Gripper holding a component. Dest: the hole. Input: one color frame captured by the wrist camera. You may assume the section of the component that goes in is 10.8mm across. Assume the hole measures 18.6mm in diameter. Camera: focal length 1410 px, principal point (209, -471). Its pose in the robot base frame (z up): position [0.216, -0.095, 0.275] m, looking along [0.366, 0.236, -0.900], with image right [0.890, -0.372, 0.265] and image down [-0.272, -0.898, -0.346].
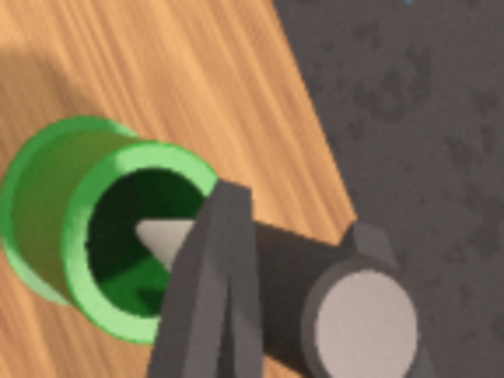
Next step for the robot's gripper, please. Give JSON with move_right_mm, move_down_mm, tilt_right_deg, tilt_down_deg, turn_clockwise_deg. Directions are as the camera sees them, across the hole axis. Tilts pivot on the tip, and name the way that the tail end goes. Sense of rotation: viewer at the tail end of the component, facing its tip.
{"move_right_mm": 1.1, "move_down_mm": 1.4, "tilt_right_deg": 0, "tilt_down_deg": 0, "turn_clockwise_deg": 0}

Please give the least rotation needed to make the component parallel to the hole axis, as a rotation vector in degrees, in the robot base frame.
[0, 0, 0]

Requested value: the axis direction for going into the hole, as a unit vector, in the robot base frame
[0.00, 0.00, -1.00]

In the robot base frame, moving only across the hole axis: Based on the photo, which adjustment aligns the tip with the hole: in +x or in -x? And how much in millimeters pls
+x, 0.5 mm

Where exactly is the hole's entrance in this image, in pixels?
(151, 240)

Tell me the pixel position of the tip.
(144, 230)

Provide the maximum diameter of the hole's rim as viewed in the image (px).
152 px

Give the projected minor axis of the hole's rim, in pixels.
131 px

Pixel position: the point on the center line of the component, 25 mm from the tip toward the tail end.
(190, 251)

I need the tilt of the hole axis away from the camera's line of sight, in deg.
14 degrees

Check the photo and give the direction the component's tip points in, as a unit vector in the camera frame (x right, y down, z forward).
[-0.26, 0.35, 0.90]

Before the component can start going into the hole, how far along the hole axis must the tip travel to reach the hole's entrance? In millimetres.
Can't tell exactly from nearly end-on: about 0 to 12 mm. A side view would settle it.

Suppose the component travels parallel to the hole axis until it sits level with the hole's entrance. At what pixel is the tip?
(144, 229)
